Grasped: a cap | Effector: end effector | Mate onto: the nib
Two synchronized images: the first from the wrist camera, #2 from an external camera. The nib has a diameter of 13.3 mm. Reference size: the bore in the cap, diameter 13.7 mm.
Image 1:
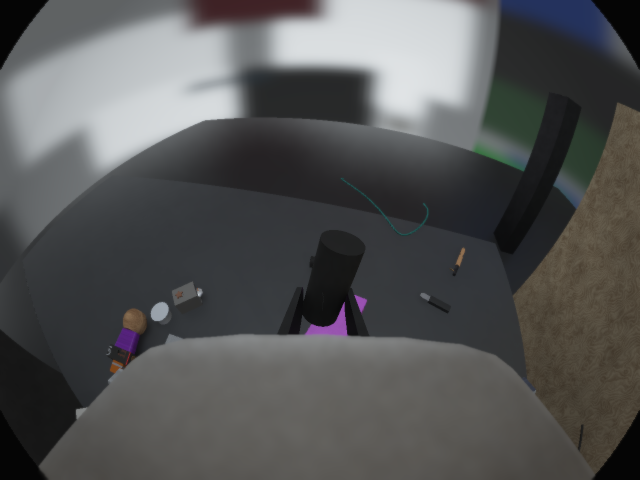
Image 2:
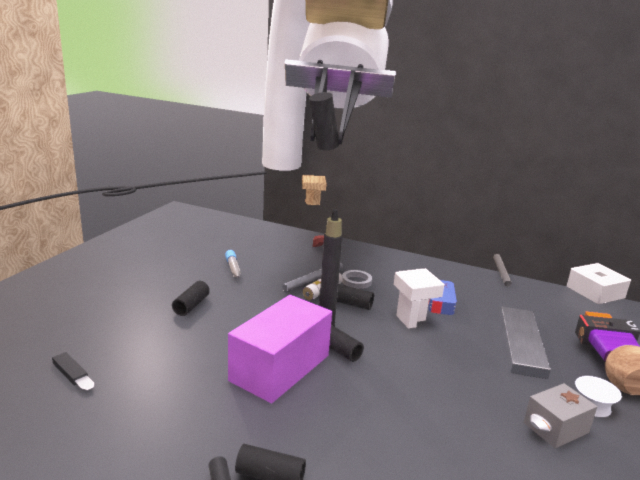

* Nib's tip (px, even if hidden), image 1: [304, 356]
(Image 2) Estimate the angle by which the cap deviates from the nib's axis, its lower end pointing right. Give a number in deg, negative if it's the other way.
+11.9
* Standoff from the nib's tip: 54 mm
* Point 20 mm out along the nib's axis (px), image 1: [302, 346]
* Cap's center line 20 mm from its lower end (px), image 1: [330, 282]
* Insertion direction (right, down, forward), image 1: [-0.03, 0.73, 0.68]
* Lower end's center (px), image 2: [328, 145]
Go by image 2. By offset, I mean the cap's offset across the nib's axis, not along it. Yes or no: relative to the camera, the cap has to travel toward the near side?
No
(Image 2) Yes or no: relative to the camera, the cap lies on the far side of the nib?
No
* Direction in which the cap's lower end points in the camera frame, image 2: [0.16, 0.82, 0.56]
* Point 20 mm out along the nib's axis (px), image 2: [337, 186]
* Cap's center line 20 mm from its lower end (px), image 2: [324, 121]
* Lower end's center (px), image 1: [319, 312]
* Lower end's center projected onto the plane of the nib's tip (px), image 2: [323, 210]
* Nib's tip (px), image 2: [335, 209]
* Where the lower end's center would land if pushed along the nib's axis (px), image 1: [317, 349]
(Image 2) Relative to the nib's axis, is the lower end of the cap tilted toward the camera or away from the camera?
Away
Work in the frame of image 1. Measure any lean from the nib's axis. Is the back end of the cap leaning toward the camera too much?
No
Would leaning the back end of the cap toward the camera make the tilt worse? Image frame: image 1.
No
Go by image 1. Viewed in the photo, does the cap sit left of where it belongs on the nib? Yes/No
No
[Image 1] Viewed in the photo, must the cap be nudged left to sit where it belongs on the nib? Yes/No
Yes
